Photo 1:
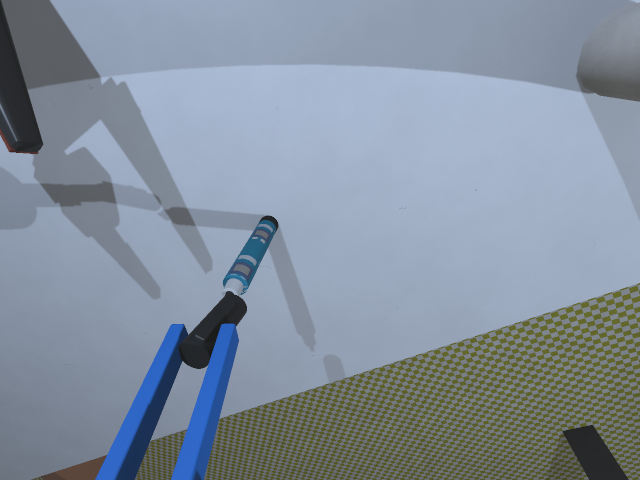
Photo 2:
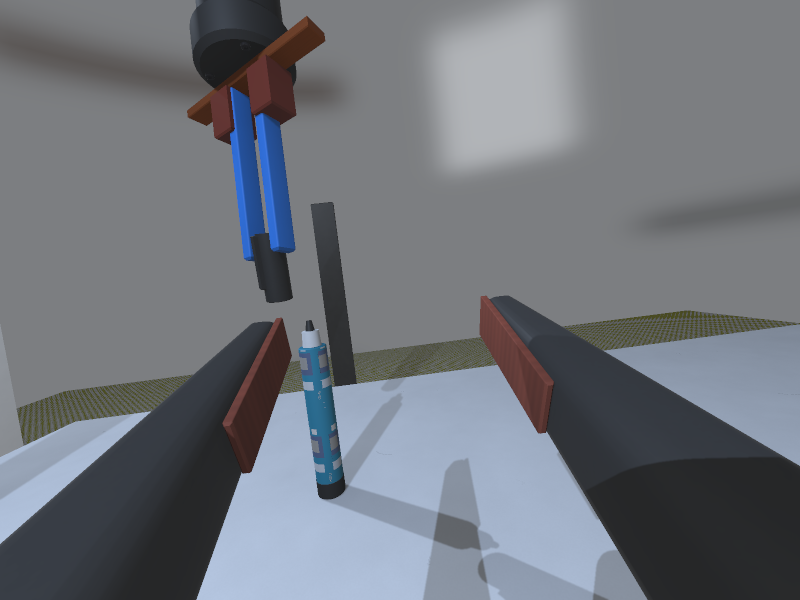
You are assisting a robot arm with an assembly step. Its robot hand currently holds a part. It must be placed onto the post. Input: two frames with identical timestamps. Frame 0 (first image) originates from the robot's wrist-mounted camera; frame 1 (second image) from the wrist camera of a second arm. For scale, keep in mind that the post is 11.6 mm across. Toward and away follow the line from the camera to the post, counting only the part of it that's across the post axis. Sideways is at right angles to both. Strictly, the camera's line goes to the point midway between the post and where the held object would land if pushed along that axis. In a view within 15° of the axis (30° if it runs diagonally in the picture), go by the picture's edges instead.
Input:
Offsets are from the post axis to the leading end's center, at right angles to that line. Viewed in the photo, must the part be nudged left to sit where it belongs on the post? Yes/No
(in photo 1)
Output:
Yes

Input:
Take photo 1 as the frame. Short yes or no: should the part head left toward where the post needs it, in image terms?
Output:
Yes

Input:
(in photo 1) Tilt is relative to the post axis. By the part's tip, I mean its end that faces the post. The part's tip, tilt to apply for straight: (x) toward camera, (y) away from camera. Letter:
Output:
x

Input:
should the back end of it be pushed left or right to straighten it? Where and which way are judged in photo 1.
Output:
right

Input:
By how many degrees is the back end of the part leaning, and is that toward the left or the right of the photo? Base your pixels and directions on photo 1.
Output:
9°, toward the left.

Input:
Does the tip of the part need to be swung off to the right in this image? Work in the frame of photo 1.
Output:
No.

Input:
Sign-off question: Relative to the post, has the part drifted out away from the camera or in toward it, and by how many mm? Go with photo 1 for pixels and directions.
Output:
In toward the camera, 14.3 mm

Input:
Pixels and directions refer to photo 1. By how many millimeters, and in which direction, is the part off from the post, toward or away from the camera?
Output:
14.3 mm toward the camera

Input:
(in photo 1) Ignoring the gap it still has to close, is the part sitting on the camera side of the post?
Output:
Yes
